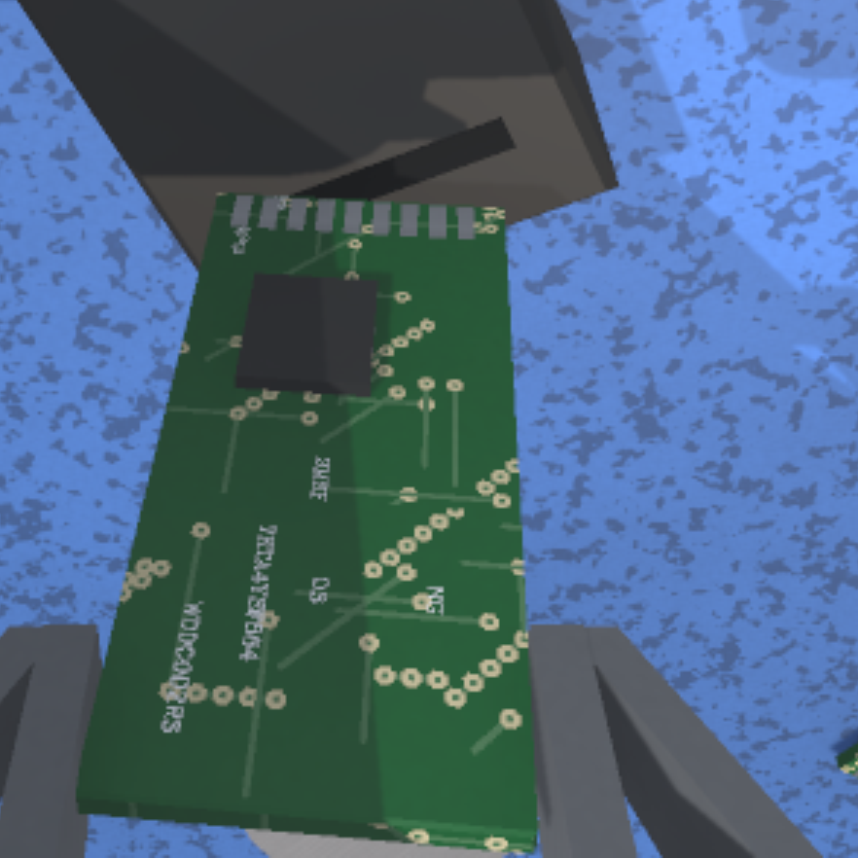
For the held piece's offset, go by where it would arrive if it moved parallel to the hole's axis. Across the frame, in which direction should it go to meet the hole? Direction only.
right

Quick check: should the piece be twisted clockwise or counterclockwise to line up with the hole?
counterclockwise

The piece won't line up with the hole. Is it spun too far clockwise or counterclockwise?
It's spun 25° too far clockwise.

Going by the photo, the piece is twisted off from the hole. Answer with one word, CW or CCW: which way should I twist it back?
CCW

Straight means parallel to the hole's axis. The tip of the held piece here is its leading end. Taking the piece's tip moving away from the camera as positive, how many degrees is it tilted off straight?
2°

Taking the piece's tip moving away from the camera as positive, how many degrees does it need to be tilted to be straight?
-2°

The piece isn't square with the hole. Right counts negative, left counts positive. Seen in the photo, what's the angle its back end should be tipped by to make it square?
-5°

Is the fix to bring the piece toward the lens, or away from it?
Away from the lens, 3.3 mm.

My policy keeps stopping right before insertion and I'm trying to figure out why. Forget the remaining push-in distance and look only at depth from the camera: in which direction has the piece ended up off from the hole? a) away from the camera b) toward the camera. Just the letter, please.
b

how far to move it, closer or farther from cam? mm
farther, 3.3 mm
